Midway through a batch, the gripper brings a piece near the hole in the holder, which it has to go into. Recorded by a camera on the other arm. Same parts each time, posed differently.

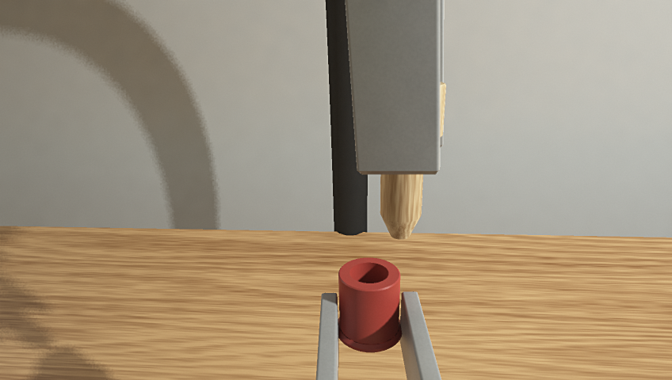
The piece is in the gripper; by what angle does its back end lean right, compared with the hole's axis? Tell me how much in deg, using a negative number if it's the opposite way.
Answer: 0
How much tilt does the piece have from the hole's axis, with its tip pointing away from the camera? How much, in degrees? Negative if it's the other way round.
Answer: 0
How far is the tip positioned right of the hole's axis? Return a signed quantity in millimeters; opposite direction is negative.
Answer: +10.6
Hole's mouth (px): (369, 272)

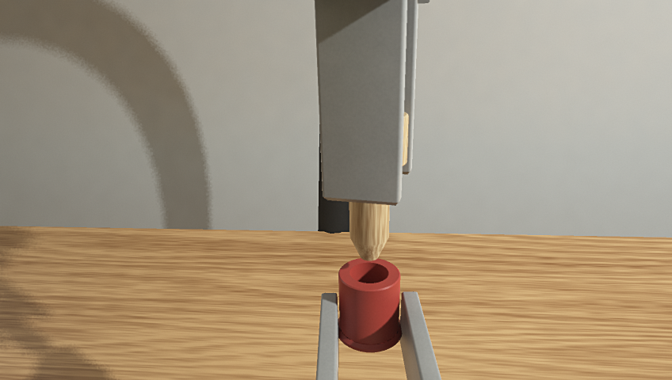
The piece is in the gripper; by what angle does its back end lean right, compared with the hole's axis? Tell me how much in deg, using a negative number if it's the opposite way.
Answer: 0
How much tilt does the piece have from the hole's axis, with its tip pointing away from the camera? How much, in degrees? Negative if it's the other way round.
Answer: 0
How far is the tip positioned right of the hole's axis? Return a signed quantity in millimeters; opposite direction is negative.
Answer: 0.0
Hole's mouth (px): (369, 272)

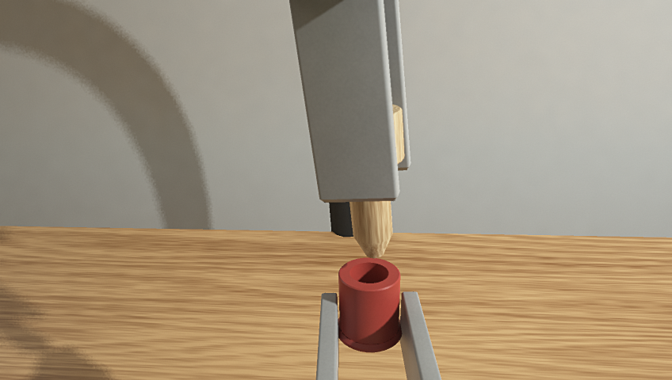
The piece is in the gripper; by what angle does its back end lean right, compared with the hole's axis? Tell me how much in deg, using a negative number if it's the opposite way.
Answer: -5
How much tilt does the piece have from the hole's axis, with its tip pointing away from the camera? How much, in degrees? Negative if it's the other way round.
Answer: +3
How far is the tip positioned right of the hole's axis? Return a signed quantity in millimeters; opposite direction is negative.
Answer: +2.0
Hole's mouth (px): (369, 272)

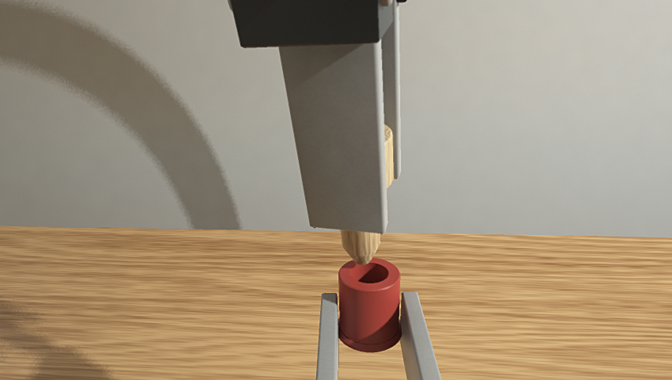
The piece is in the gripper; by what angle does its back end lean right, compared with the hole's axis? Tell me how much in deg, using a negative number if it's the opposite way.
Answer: -3
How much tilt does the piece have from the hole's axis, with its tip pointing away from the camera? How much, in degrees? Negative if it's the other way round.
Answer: +14
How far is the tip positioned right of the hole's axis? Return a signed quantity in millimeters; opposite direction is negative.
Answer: -2.5
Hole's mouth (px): (369, 272)

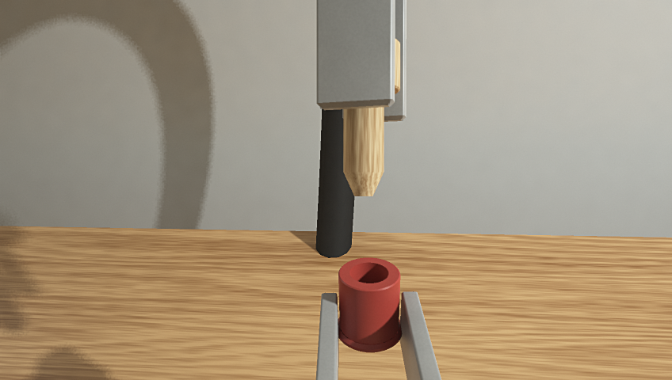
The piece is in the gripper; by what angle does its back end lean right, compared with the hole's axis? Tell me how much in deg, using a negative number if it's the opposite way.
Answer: 0
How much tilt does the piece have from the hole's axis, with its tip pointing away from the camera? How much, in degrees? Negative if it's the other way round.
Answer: -18
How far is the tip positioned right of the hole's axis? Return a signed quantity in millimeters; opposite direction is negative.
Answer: -1.9
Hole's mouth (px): (369, 272)

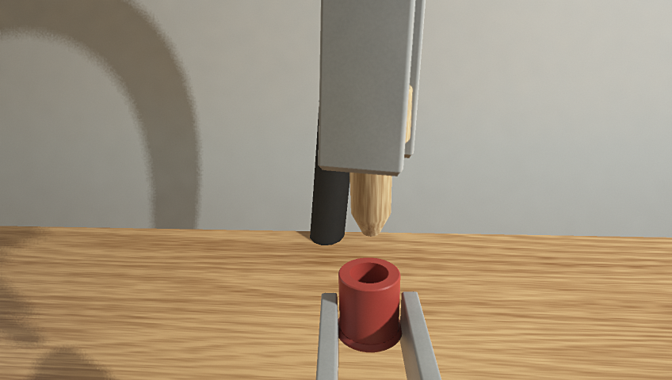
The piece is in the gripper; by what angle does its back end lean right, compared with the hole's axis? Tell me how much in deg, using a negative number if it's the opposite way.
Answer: 0
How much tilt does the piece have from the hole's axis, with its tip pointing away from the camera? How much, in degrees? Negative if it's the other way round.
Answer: +8
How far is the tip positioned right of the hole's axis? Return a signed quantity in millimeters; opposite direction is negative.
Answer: +0.6
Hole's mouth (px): (369, 272)

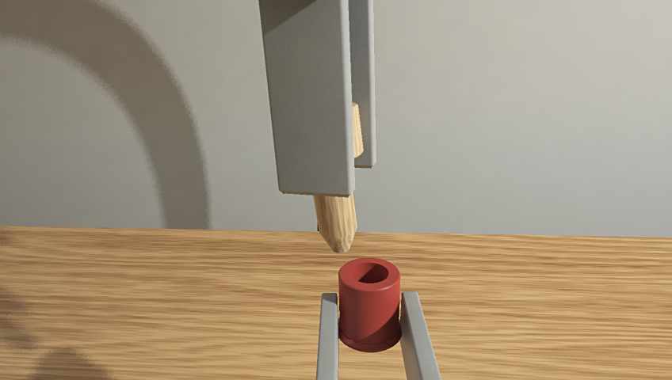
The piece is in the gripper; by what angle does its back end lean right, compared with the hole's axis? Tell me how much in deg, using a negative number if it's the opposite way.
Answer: -6
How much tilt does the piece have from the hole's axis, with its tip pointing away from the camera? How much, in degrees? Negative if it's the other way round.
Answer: 0
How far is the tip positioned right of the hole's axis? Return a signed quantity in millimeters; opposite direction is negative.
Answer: -10.1
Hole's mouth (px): (369, 272)

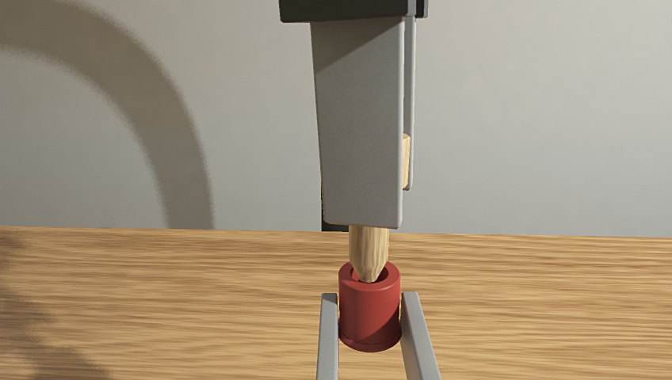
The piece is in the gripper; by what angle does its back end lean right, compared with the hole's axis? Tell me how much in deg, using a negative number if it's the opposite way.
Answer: +1
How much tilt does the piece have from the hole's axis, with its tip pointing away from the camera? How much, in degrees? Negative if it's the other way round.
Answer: -2
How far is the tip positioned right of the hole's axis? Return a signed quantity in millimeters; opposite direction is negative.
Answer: -0.6
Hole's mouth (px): (369, 272)
